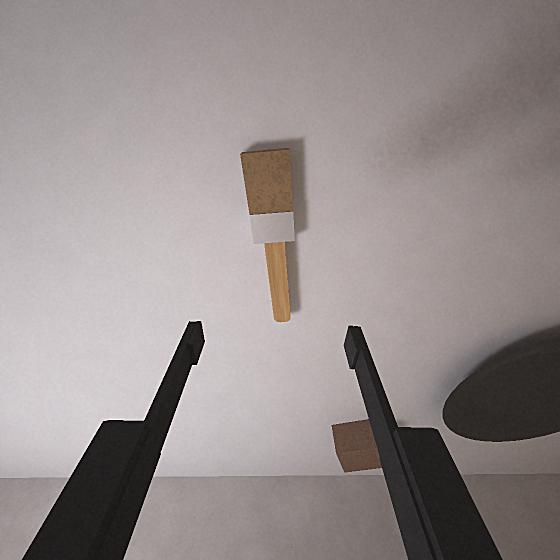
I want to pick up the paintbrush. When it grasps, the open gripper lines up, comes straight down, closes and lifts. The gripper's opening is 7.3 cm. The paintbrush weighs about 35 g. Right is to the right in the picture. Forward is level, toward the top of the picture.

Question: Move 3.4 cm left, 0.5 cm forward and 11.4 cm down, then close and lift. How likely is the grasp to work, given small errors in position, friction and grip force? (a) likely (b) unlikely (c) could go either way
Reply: b
